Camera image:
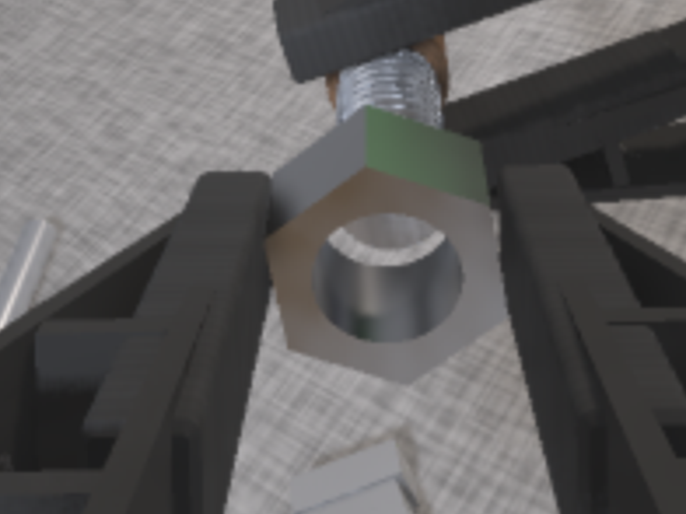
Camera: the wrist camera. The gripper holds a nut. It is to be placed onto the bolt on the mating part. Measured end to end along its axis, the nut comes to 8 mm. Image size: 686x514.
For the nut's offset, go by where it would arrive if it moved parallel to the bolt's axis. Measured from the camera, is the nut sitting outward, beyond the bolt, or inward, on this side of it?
Inward
